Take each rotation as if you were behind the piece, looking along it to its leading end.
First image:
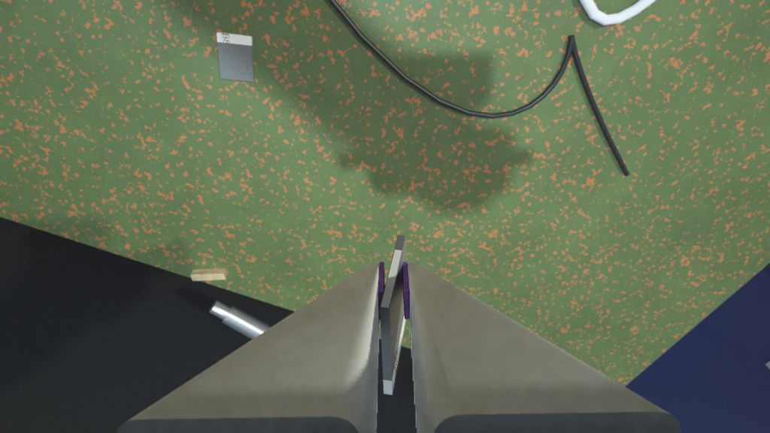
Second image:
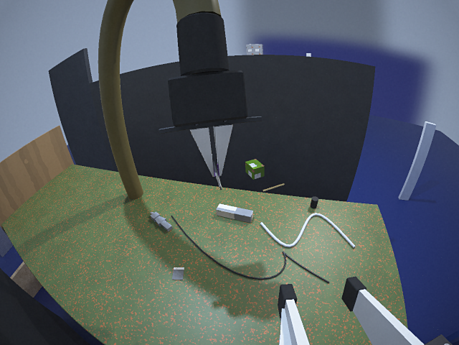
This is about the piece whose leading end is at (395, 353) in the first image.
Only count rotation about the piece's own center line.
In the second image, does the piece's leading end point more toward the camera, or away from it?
Toward

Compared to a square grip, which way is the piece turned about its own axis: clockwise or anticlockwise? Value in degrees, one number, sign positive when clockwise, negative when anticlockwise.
+10

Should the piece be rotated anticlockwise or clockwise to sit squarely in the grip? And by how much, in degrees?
Anticlockwise, 10°
